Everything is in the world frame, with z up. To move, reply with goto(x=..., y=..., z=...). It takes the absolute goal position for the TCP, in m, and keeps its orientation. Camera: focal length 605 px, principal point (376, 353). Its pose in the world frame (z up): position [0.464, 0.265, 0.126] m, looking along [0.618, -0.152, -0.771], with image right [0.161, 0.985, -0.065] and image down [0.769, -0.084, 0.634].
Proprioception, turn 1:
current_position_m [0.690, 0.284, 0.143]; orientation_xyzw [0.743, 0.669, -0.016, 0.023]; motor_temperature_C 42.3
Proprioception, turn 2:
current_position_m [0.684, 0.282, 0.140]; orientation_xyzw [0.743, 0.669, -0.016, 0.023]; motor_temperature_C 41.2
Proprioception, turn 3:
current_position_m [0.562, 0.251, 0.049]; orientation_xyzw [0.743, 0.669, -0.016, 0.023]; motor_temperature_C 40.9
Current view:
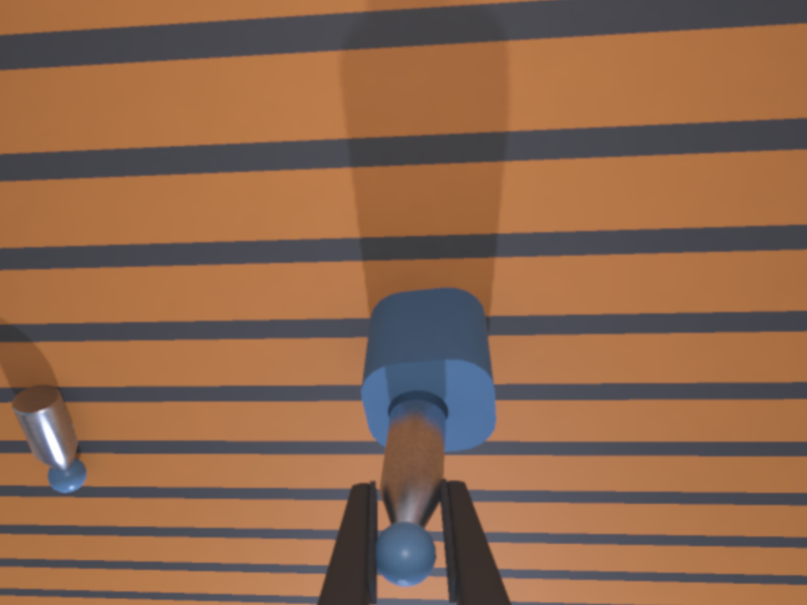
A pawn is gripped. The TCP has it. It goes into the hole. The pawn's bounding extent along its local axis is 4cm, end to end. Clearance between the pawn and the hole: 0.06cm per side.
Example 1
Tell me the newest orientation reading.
[0.743, 0.669, -0.016, 0.023]
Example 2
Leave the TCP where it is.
goto(x=0.562, y=0.251, z=0.049)
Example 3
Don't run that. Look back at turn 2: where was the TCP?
[0.684, 0.282, 0.140]
